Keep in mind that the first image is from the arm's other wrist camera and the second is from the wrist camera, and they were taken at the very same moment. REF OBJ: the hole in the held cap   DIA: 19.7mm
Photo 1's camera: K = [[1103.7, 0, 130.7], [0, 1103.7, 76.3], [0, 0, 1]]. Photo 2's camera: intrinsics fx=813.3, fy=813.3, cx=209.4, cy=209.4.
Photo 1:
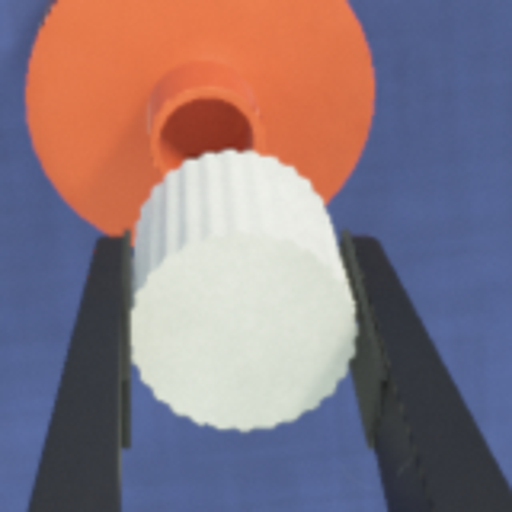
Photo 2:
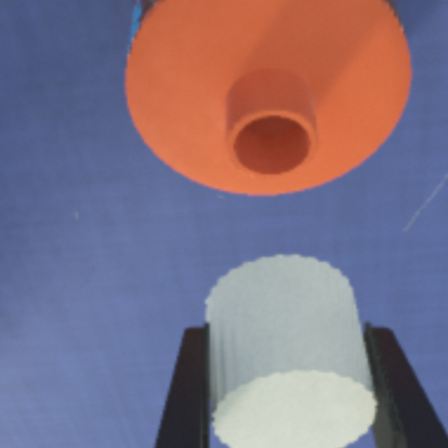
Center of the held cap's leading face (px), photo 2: (279, 304)
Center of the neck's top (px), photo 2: (272, 146)
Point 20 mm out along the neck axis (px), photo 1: (215, 194)
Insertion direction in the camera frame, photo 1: [0.00, -0.33, 0.95]
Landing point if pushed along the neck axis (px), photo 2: (267, 155)
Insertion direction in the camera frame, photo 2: [0.00, -0.70, 0.72]
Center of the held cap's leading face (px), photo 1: (232, 240)
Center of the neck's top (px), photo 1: (206, 142)
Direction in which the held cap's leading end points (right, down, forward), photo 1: [0.04, -0.33, 0.94]
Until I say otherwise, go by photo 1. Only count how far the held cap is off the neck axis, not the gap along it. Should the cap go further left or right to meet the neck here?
left
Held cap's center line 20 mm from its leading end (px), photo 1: (241, 323)
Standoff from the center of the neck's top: 39.4 mm
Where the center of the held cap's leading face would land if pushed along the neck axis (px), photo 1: (211, 128)
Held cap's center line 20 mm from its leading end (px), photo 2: (292, 405)
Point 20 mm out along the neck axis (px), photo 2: (278, 214)
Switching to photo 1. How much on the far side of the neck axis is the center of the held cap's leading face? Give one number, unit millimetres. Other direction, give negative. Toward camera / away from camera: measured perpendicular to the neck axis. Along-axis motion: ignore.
-2.3
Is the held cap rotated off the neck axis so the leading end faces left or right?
Right
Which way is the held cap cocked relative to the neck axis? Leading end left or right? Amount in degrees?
Right, 2°
